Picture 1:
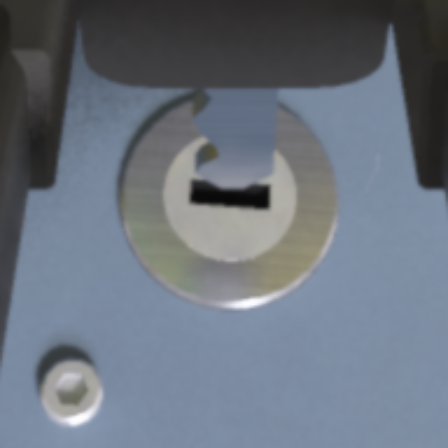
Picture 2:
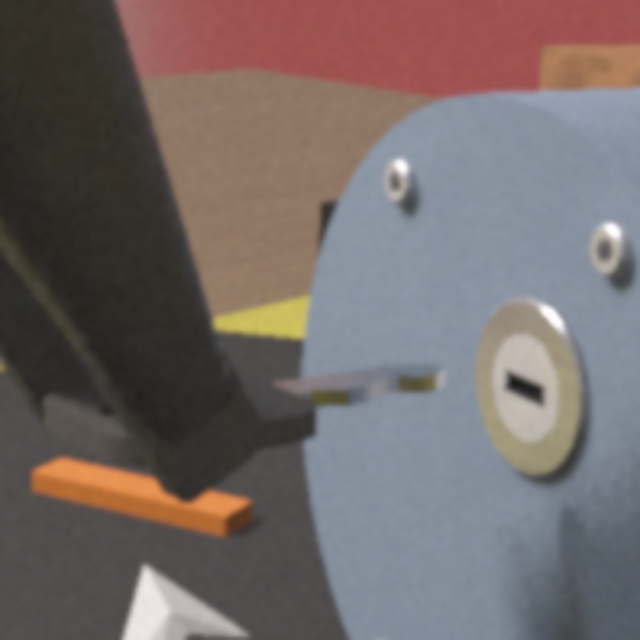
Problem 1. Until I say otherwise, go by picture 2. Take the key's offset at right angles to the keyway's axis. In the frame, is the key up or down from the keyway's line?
It's up from the line in the frame.
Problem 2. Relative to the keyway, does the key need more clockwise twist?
Yes.
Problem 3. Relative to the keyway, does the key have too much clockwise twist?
No.
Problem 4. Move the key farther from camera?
Yes
